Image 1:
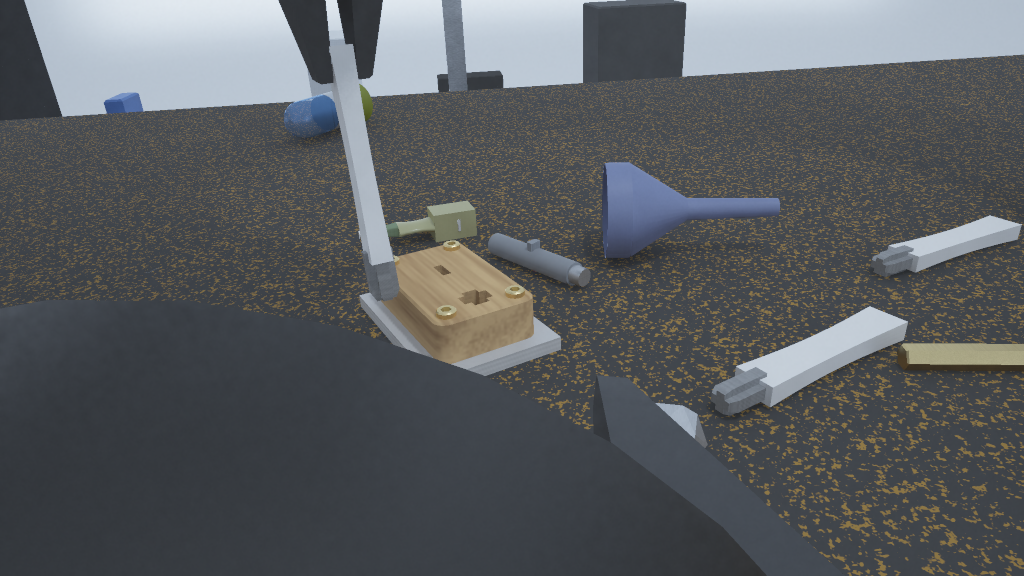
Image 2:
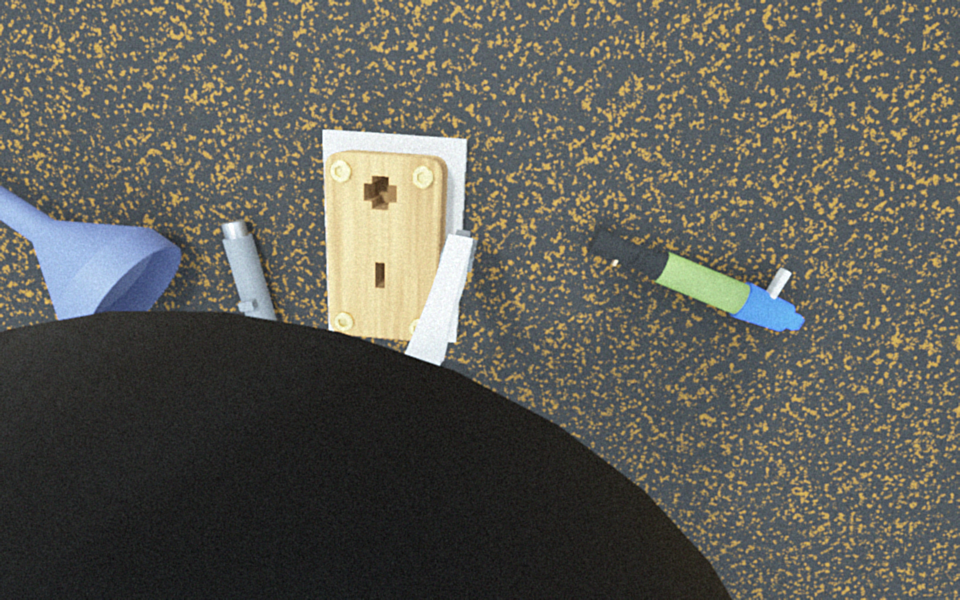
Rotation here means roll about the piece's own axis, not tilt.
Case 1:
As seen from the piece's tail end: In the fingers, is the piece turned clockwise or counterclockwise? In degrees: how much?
clockwise, 7°
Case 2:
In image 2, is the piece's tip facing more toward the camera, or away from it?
away
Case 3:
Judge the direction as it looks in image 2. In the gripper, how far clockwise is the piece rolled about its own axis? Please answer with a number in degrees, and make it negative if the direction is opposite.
+7
